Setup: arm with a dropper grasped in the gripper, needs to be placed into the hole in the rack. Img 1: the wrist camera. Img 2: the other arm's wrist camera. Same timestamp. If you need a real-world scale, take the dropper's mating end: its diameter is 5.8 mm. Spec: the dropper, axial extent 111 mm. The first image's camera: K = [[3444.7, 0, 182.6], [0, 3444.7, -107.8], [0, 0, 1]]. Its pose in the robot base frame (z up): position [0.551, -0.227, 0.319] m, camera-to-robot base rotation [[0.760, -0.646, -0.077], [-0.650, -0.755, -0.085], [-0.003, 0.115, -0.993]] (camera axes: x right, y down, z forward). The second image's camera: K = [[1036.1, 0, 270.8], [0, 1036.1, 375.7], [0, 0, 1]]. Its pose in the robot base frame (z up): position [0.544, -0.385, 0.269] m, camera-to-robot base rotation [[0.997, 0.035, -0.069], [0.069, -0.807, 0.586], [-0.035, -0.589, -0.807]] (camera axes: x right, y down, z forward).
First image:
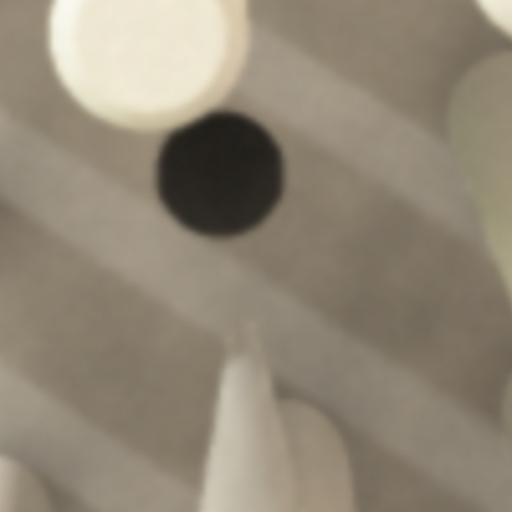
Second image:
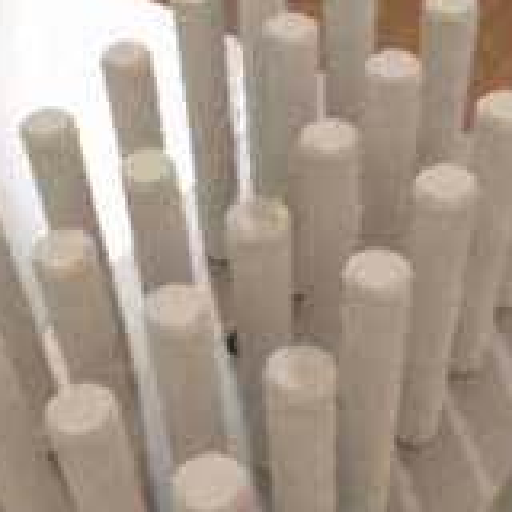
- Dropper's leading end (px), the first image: (243, 324)
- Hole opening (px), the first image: (220, 174)
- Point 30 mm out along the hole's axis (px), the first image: (224, 283)
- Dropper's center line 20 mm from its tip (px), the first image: (248, 430)
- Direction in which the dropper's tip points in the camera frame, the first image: [0.01, -0.11, 0.99]
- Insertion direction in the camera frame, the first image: [0.00, -0.11, 0.99]
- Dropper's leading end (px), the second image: (237, 194)
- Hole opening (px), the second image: (245, 343)
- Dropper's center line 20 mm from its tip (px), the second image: (228, 96)
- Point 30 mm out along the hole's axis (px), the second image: (236, 237)
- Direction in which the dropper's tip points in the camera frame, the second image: [0.04, 0.59, 0.81]
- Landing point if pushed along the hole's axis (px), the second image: (250, 344)
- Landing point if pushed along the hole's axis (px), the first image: (233, 168)
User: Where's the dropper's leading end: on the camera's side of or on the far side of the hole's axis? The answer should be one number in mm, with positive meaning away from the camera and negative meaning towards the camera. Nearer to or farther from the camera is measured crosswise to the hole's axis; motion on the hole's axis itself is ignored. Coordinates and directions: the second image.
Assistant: -0.4
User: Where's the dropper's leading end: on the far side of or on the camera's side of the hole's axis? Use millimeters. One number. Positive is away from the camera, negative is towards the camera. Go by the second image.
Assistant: -0.4
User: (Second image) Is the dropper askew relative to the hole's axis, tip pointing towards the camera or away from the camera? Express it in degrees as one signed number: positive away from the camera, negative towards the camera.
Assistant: 0
